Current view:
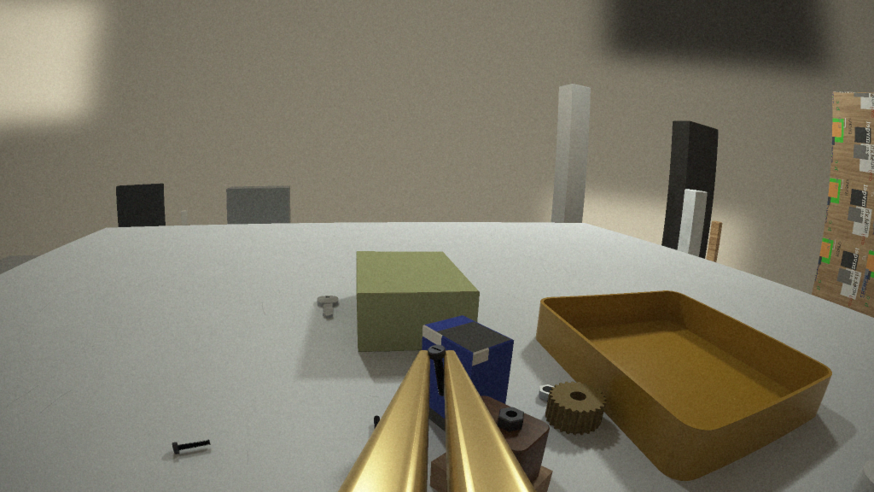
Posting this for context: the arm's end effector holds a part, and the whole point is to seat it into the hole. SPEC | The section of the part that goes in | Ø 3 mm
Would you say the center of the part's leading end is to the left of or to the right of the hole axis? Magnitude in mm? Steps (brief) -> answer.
Tip at (442, 393), hole at (511, 413)
Gap along the axis ≈ 8.6 mm
Pushed straight in, it lands at (441, 413)
Its miss has a component of 69.6 px to the left
Scale that way ≈ 2.84 px/mm
Offset = 69.6 / 2.84 = 24.5 mm
Final answer: Left, 24.5 mm
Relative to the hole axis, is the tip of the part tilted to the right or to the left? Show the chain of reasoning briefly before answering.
Tip at (442, 393)
10 mm back along its center line: (439, 370)
If it were straight, that would be at (444, 368)
The difference has a component of 4.6 px to the left
At about 3.03 px/mm, that's 4.6 / 3.03 = 1.5 mm
Its top leans asin(1.5 / 10) = 9° that way, so its tip points to the right
Final answer: Right
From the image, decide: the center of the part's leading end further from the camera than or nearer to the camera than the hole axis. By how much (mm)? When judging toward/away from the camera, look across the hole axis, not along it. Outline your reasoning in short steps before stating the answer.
Tip at (442, 393), hole at (511, 413)
Gap along the axis ≈ 8.6 mm
Pushed straight in, it lands at (441, 413)
Its miss has a component of 6.5 px nearer to the camera
Scale that way ≈ 1.6 px/mm
Offset = 6.5 / 1.6 = 4.1 mm
Final answer: Nearer, 4.1 mm
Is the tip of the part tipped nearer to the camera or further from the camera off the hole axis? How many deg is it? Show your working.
Tip at (442, 393)
10 mm back along its center line: (439, 370)
If it were straight, that would be at (444, 368)
The difference has a component of 1.7 px nearer to the camera
At about 1.5 px/mm, that's 1.7 / 1.5 = 1.1 mm
Its top leans asin(1.1 / 10) = 6° that way, so its tip points further from the camera
Final answer: Further, 6 degrees
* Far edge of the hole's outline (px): (511, 410)
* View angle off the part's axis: 52 degrees
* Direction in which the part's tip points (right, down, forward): [0.12, 0.95, 0.29]
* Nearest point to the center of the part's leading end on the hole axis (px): (514, 394)
